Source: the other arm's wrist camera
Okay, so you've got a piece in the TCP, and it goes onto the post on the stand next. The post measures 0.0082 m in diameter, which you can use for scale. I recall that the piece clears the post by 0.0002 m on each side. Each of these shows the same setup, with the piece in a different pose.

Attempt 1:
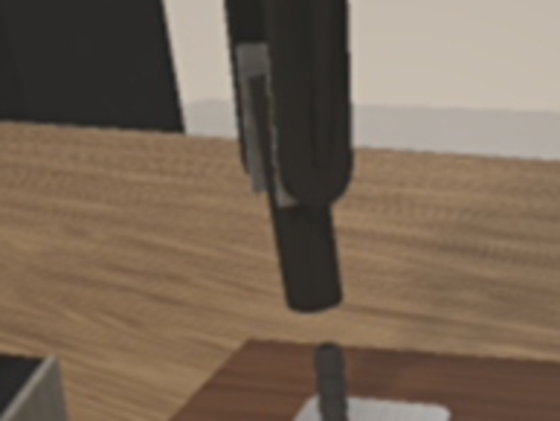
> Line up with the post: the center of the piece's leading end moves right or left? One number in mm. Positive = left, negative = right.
-2.0
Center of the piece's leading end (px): [314, 301]
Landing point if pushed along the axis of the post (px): [319, 345]

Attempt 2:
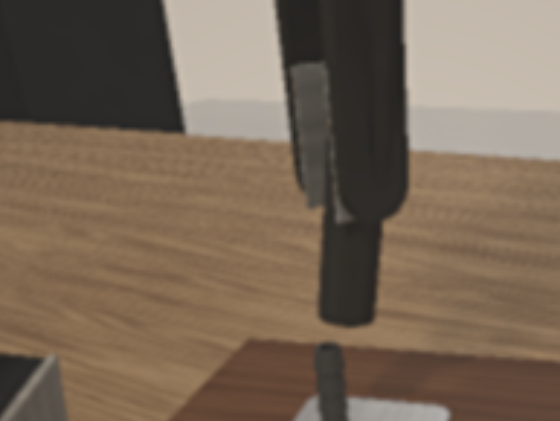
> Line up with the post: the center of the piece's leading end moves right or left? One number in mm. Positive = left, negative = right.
+5.1
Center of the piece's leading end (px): [346, 318]
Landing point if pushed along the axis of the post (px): [348, 346]
